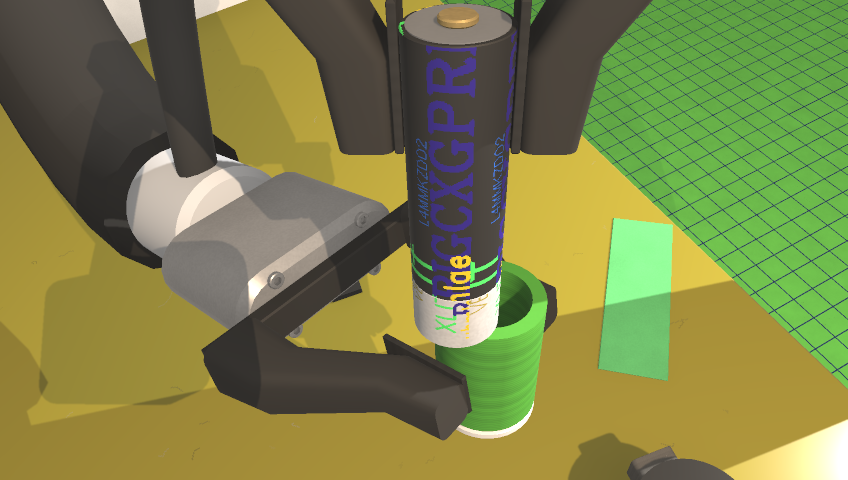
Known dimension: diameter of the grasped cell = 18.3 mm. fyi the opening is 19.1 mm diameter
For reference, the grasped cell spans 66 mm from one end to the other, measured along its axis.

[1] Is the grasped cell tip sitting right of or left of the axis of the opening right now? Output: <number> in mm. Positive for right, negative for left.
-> -7
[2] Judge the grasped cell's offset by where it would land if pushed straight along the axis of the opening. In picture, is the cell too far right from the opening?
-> No
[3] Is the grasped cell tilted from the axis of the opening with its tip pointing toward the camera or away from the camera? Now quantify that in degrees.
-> 0°
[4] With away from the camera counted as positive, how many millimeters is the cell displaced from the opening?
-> -7 mm
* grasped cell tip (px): x=456, y=317
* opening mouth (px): x=490, y=296
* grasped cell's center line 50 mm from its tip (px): x=457, y=110
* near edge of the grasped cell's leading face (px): x=454, y=349
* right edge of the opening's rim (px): x=532, y=298
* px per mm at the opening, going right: 4.4
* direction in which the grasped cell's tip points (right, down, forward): [0.03, 0.77, 0.63]
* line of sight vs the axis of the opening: 45°
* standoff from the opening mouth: 0 mm
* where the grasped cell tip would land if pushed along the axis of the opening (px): x=456, y=317
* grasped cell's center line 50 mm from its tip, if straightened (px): x=457, y=110
